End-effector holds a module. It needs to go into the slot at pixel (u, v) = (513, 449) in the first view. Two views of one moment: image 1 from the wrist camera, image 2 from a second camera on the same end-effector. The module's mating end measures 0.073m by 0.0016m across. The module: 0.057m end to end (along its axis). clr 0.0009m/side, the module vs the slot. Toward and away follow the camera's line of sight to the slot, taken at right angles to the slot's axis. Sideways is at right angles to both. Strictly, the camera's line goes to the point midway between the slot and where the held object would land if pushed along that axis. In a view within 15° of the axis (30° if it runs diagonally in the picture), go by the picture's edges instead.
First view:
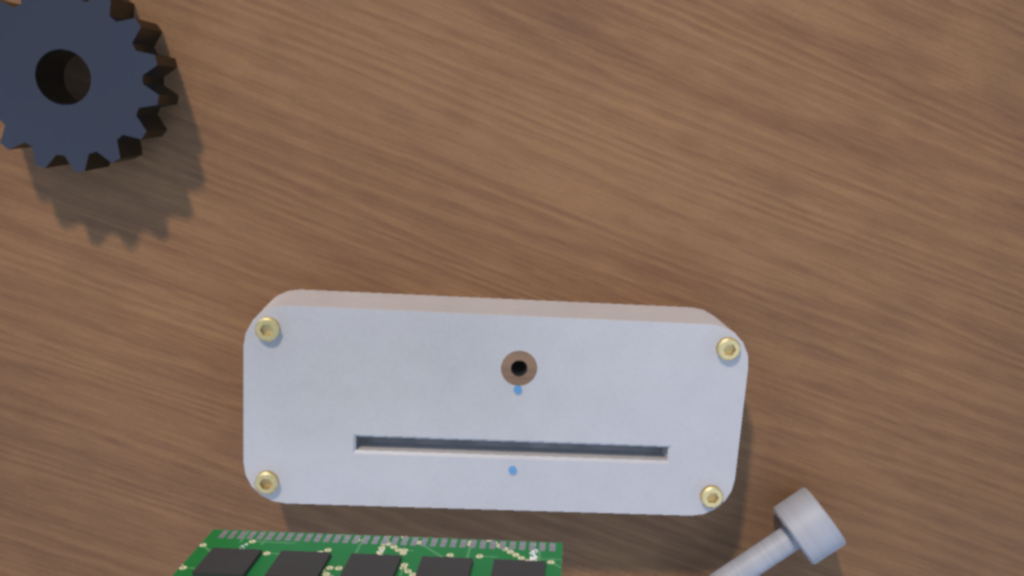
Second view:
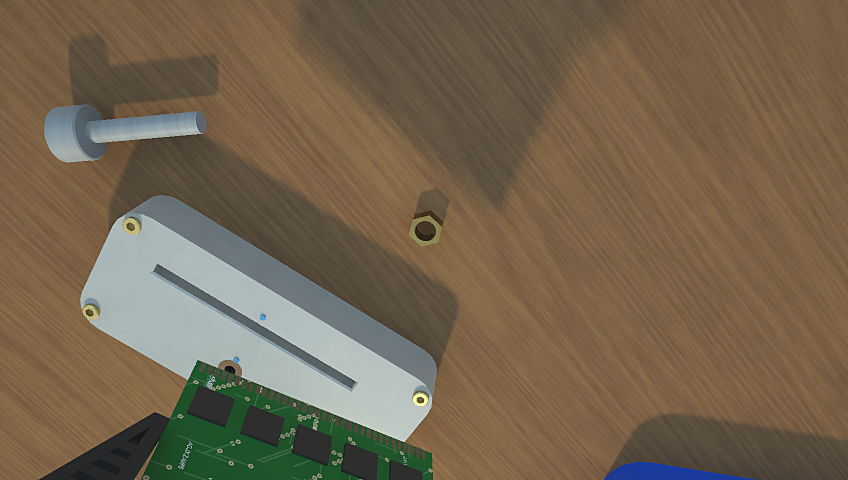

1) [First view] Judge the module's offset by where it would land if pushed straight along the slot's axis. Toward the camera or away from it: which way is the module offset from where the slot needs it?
Away
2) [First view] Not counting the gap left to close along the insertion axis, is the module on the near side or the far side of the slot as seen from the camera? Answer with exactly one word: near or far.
far
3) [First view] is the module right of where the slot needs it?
no
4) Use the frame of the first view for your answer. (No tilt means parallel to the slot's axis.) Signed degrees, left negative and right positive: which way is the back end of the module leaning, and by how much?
-8.3°
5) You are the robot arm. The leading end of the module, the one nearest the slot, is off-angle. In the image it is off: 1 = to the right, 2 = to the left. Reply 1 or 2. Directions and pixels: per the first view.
1
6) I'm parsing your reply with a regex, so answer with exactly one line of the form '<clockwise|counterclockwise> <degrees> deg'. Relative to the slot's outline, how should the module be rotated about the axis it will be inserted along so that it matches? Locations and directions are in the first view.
clockwise 3.6 deg
